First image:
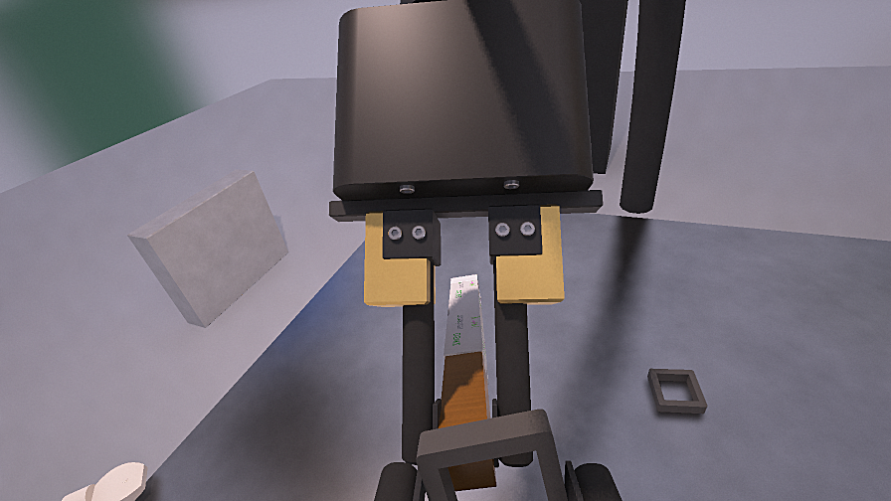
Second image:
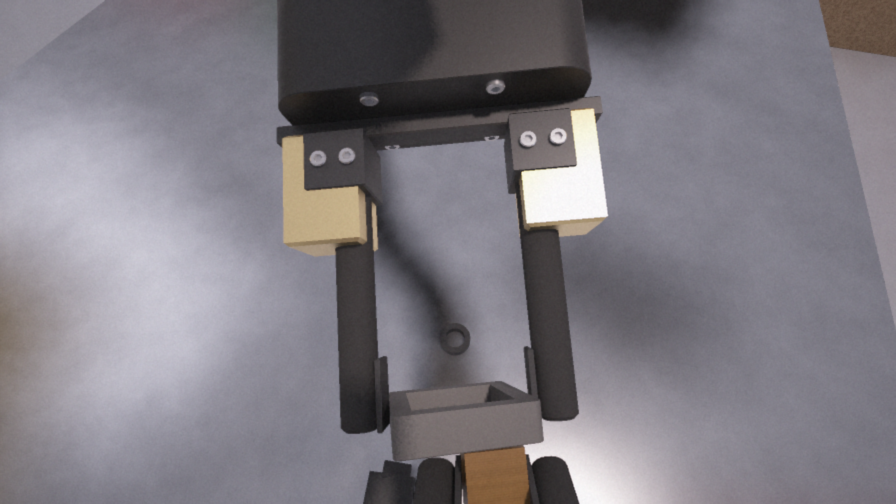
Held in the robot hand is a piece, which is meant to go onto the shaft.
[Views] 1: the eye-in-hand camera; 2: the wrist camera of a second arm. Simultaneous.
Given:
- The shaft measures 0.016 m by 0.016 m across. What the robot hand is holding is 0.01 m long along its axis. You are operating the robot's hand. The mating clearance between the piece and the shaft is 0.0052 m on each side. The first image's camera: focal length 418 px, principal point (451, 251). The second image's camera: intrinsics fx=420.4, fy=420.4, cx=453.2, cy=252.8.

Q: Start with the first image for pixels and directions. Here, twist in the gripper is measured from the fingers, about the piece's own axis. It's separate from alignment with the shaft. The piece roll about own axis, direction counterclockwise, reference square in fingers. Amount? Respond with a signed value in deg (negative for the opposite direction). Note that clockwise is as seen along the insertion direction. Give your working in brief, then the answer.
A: Across its leading end, its midline runs from (435, 483) to (557, 461)
Square in the fingers, that would run from (432, 472) to (558, 472)
So it's rolled about 13° counterclockwise
Answer: 13

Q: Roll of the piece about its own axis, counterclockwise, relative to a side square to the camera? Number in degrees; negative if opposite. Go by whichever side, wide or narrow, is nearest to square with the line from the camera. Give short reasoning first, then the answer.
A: Across its leading end, its midline runs from (435, 483) to (557, 461)
Square to the camera, that would run from (433, 475) to (558, 469)
So it's rolled about 9° counterclockwise
Answer: 9

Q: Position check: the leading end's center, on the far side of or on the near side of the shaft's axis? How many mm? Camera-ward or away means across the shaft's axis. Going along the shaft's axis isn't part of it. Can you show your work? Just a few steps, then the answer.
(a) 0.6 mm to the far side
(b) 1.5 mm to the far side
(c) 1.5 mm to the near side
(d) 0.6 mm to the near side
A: The first image: leading end at (495, 472), shaft at (466, 468)
The second image: leading end at (458, 432), shaft at (489, 442)
Let g be the gap along the axis, d the offset away from the first image's camera, and s the offset to the right in the first image
s ≈ 8.4 mm
In the first image it looks 1.0 mm out along the axis: 0.67 g + 0.74 d - 0.03 s = 1.0
In the second image it looks 2.9 mm out along the axis: 0.96 g + 0.27 d - 0.01 s = 2.9
Solving: g = 3.5 mm, d = -1.5 mm
Answer: c

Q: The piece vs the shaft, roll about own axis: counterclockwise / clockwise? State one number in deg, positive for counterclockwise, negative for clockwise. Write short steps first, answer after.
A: Across its leading end, its midline runs from (435, 483) to (557, 461)
Matched to the shaft, that would run from (433, 479) to (558, 465)
So it's rolled about 5° counterclockwise
Answer: 5
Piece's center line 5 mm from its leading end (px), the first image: (496, 486)
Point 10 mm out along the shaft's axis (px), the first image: (467, 495)
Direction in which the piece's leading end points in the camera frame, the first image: [0.04, -0.25, 0.97]
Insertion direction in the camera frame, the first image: [0.03, -0.26, 0.97]
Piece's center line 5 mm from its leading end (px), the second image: (457, 413)
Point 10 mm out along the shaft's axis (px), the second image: (486, 404)
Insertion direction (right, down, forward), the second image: [0.08, 0.98, -0.16]
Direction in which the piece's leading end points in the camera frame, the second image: [0.07, 0.99, -0.15]
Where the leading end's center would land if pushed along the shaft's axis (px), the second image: (459, 445)
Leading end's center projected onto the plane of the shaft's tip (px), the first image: (494, 463)

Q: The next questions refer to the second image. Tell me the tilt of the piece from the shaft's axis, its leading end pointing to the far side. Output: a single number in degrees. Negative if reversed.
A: 0

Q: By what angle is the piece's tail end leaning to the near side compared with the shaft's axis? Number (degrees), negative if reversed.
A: 0
